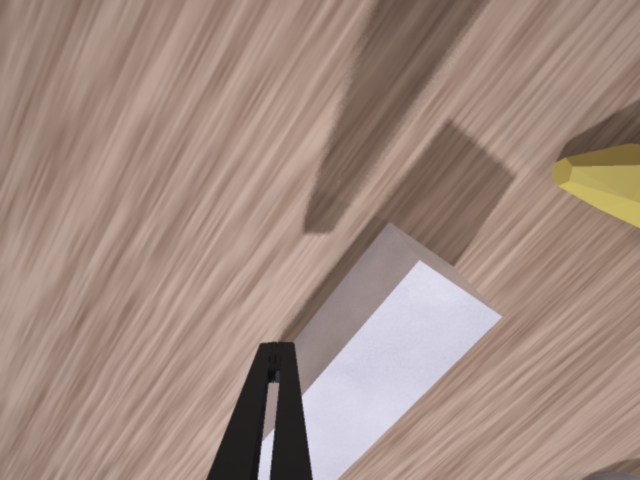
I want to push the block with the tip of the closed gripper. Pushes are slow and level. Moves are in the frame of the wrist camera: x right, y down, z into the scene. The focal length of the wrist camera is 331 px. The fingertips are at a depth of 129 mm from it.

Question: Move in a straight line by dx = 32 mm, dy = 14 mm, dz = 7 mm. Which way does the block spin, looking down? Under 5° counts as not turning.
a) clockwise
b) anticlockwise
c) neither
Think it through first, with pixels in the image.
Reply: The push goes from (277, 347) to (359, 375).
In the image, it goes mostly right.
The center of mass is at (351, 363). Projected to the push's height, it's at (356, 387).
The push's line passes above the center of mass.
Pushing right, above the center of mass, turns it clockwise.
Answer: a

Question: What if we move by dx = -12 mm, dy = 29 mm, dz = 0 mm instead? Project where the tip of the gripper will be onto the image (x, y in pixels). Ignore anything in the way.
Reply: (247, 422)

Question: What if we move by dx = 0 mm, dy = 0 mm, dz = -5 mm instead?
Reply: (276, 351)

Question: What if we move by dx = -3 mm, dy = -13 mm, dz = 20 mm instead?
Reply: (277, 303)

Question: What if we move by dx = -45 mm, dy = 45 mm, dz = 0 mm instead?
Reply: (163, 462)
